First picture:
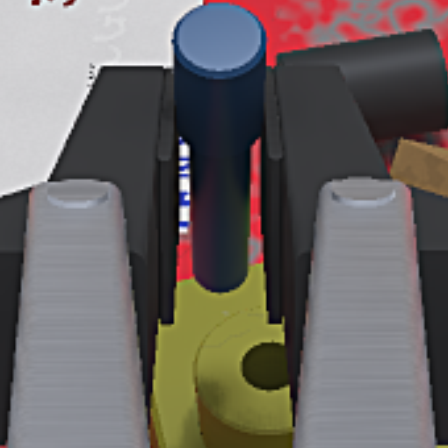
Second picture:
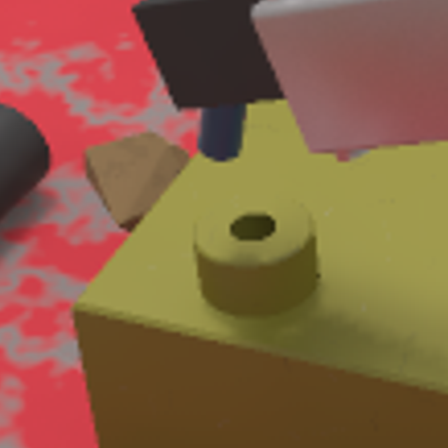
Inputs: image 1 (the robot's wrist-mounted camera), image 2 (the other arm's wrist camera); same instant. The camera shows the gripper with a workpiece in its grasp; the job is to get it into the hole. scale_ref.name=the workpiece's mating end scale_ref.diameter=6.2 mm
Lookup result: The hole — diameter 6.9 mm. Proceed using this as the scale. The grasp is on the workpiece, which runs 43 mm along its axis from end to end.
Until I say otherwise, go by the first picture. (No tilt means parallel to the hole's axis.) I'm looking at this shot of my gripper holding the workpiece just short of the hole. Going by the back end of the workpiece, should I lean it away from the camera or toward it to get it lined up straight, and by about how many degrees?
Away from the camera, 12°

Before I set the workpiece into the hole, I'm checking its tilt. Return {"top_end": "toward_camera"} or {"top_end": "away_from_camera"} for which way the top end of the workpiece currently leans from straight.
{"top_end": "toward_camera"}

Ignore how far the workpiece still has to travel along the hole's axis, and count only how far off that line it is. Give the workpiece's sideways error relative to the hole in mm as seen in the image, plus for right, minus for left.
-4.6 mm

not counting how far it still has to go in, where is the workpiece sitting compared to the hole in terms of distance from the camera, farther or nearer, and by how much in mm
farther, 0.7 mm

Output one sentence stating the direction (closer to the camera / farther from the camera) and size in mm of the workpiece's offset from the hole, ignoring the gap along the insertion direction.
The workpiece is 0.7 mm farther from the camera.

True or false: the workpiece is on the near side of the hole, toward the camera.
False

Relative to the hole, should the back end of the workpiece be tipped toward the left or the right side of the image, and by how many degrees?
Toward the left side, 3 degrees
